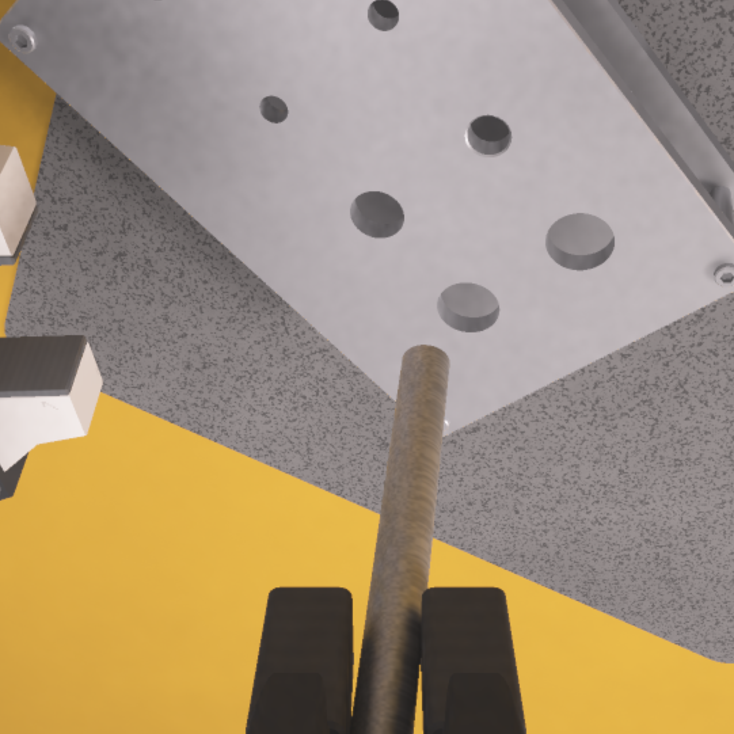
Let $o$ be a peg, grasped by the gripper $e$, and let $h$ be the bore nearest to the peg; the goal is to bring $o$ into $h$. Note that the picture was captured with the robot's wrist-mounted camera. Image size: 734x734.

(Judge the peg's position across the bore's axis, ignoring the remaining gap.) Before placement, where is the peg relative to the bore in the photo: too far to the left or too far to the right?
It's too far to the left.
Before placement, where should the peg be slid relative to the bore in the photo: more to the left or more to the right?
It should be slid more to the right.
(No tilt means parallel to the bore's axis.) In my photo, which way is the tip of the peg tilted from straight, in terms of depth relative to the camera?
Toward the camera
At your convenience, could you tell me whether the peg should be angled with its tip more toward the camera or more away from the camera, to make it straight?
Away
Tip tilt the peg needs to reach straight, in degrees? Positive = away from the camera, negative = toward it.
+3°
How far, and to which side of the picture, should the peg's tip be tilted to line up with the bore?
4° to the right
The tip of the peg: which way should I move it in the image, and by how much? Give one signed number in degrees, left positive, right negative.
-4°
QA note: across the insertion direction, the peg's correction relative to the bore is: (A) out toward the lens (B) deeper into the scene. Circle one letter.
B
